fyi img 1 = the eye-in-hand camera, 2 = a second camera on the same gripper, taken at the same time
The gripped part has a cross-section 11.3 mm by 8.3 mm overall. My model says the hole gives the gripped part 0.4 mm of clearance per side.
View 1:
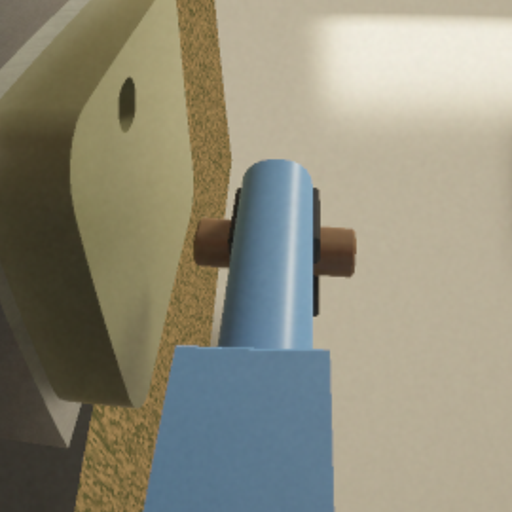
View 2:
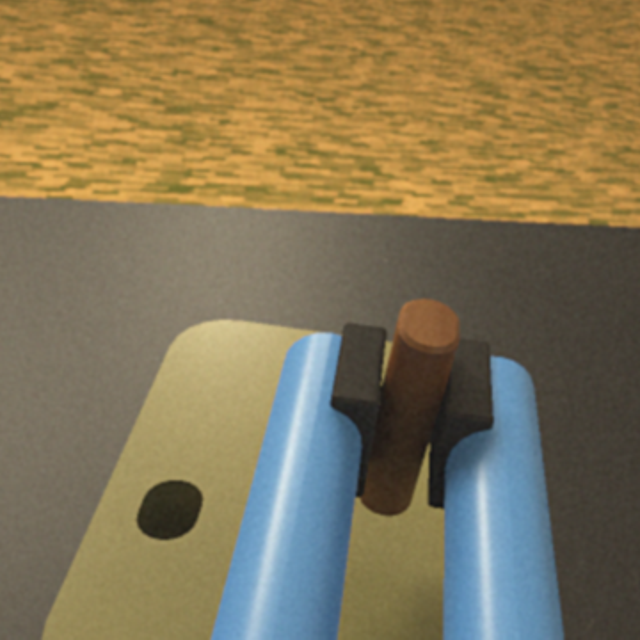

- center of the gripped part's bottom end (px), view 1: (197, 241)
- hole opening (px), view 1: (127, 104)
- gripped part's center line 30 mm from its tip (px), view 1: (340, 252)
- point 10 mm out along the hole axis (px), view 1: (179, 104)
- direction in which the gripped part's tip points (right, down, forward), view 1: [-1.00, -0.07, 0.02]
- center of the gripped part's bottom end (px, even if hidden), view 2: (385, 488)
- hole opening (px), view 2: (170, 508)
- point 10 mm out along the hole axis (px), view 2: (172, 461)
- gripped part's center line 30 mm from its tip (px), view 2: (426, 338)
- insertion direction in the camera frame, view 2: [-0.17, 0.86, 0.48]
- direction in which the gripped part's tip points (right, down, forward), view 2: [-0.22, 0.83, 0.51]
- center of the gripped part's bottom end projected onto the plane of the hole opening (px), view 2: (376, 536)
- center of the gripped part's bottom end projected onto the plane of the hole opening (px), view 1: (149, 239)
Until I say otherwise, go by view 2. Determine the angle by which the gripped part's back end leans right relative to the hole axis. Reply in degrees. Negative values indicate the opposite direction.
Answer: 3
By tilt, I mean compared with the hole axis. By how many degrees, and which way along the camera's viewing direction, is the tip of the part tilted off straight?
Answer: 3° away from the camera
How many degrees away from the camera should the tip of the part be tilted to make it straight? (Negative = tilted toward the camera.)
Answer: -3°
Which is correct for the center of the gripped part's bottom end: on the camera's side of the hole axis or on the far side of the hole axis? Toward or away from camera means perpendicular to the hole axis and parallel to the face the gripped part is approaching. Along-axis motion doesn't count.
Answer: camera's side
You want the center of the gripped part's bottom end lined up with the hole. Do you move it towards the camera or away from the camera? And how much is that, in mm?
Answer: away, 3 mm
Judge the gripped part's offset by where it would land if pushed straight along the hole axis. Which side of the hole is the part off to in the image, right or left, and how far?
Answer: Right, 32 mm
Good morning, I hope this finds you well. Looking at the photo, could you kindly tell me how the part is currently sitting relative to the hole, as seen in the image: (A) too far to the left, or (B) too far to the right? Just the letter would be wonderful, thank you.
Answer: B
